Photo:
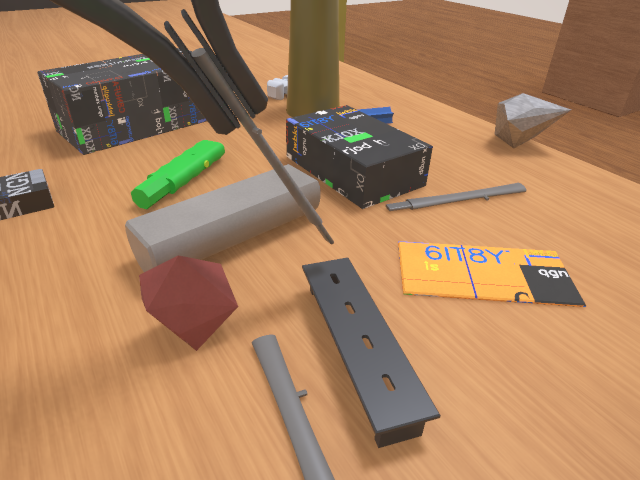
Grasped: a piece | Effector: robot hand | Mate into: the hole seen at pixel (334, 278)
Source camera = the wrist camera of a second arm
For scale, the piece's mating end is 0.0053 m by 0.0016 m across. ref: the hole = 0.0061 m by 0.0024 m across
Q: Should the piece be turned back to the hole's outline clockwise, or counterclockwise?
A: clockwise
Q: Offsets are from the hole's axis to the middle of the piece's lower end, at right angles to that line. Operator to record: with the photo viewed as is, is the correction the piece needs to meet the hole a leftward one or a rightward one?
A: Rightward
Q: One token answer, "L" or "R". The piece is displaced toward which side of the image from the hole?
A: L
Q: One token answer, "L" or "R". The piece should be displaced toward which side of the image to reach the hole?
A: R
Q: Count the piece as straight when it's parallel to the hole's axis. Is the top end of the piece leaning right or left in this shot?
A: Left.
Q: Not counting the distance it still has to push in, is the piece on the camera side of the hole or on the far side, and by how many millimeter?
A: On the far side, 9 mm.
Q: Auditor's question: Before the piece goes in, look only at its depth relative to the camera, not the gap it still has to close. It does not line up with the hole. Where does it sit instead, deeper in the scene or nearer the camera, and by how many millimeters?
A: Deeper in the scene, 9 mm
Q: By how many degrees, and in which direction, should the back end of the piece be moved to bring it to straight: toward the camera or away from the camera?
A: 12°, away from the camera
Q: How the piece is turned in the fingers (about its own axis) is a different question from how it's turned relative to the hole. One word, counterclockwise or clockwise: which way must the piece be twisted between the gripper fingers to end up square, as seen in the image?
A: clockwise
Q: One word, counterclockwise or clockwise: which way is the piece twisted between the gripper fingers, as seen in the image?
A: counterclockwise
